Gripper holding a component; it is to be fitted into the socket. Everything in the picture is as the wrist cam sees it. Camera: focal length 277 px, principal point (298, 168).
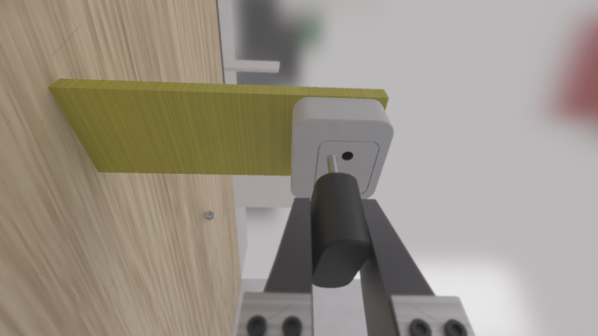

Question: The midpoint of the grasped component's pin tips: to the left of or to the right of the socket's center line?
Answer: Left
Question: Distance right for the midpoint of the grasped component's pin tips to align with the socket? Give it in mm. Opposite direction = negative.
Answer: 8.7
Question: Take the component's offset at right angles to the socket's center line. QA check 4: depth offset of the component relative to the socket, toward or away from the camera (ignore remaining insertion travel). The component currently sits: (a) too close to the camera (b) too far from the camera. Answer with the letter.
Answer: a
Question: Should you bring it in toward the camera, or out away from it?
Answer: Out away from it
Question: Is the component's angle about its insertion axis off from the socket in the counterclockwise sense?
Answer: No.
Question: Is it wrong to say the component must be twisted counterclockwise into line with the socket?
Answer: No
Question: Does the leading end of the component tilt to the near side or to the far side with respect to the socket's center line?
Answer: Near side
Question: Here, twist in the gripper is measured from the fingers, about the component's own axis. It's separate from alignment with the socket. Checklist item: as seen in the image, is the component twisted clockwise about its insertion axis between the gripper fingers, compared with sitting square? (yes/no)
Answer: Yes
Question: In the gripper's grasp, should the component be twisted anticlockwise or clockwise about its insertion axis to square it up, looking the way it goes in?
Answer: Anticlockwise
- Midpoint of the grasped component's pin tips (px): (326, 172)
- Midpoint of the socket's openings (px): (344, 170)
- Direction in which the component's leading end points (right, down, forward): [-0.01, -0.71, 0.70]
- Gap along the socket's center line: 15.1 mm
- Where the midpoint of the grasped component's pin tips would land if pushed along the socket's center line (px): (324, 152)
